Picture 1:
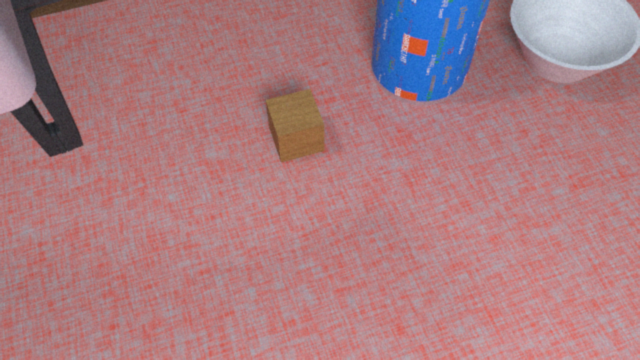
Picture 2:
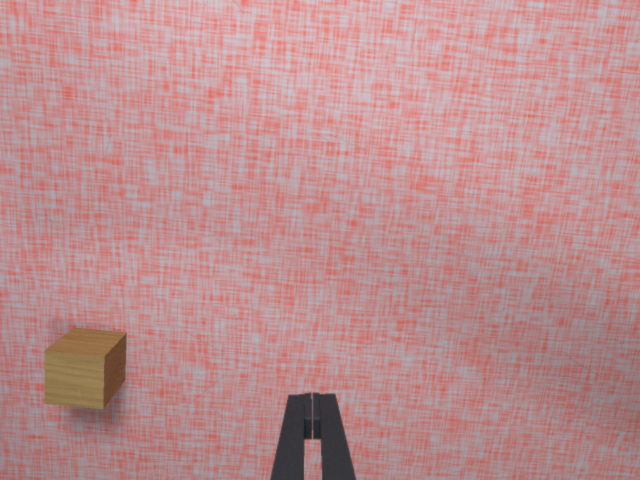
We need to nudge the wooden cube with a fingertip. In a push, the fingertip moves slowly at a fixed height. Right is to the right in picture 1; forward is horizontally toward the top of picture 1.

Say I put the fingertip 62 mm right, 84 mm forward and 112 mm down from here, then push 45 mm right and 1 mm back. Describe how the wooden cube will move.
It slides, and turns counterclockwise by about 25° (seen from above).
